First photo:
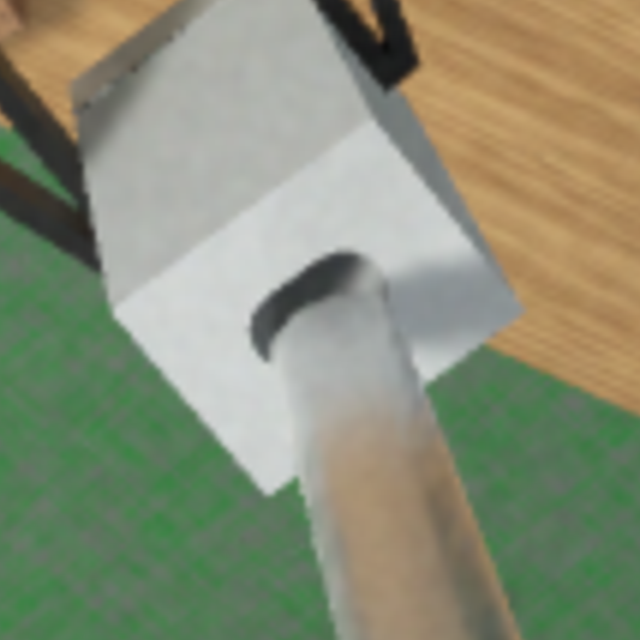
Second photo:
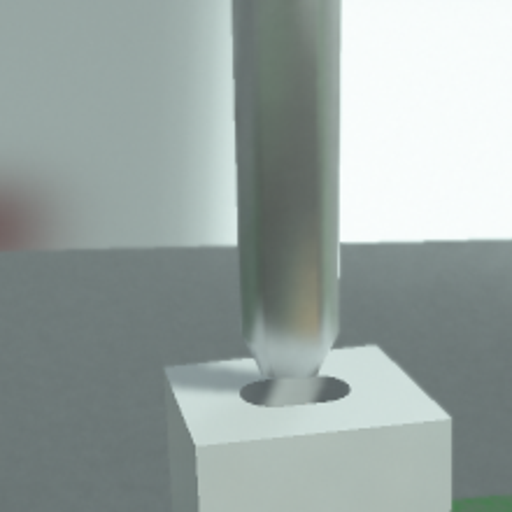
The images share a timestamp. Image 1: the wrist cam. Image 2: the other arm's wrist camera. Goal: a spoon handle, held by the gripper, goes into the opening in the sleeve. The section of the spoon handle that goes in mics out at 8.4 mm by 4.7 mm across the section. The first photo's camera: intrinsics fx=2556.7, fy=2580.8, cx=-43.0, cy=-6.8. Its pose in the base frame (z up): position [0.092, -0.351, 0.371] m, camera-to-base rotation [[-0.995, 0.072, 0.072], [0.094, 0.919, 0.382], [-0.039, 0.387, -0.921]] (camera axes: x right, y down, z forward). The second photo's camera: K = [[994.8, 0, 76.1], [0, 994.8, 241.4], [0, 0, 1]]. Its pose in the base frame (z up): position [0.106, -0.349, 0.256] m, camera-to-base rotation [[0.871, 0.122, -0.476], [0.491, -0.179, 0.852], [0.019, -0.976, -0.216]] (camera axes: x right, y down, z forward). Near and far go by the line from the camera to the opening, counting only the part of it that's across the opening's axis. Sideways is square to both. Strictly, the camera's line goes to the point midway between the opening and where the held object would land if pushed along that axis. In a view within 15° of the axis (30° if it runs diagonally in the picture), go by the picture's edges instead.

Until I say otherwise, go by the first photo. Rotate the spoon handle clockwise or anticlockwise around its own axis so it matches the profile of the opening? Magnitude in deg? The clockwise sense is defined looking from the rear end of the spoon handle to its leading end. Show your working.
Across its leading end, its midline runs from [293, 334] to [363, 303]
Matched to the opening, that would run from [297, 341] to [359, 296]
So it's rolled about 12° clockwise
So: 12° anticlockwise
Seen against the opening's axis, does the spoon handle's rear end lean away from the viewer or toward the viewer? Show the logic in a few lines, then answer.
If it were straight, the spoon handle would be seen about 27° from end-on
It's seen about 21° from end-on
Its rear end leans 27 - 21 = 6° toward the viewer, so its leading end points away from the viewer
So: Toward
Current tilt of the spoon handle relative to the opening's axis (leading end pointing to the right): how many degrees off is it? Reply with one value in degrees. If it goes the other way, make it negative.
1
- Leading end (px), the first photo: [328, 319]
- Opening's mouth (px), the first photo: [318, 311]
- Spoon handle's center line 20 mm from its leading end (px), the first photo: [366, 443]
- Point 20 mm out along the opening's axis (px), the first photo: [373, 458]
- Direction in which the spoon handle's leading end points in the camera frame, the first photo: [0.03, -0.23, 0.97]
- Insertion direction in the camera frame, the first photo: [-0.02, -0.30, 0.95]
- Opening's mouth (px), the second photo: [294, 390]
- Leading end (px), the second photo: [289, 371]
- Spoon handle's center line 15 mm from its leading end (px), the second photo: [287, 210]
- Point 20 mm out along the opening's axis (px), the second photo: [287, 170]
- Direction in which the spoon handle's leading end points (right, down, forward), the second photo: [0.08, 0.94, 0.34]
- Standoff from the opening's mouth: 2.0 mm
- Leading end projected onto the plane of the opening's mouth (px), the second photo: [290, 391]
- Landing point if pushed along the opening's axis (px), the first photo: [323, 306]
